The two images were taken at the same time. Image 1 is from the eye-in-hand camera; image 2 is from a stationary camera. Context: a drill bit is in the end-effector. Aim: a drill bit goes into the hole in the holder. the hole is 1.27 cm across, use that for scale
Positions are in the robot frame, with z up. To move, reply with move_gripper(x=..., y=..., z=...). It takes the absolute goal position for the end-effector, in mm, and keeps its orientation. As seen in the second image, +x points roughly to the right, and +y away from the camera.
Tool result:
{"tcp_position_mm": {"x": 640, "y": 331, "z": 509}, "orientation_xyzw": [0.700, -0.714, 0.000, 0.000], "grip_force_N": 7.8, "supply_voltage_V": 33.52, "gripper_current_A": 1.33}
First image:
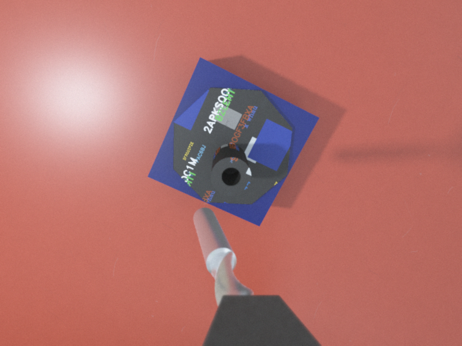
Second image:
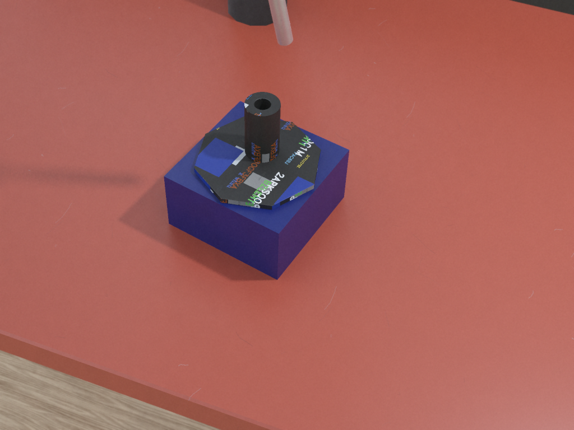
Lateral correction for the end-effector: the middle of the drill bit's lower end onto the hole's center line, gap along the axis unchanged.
move_gripper(x=625, y=326, z=509)
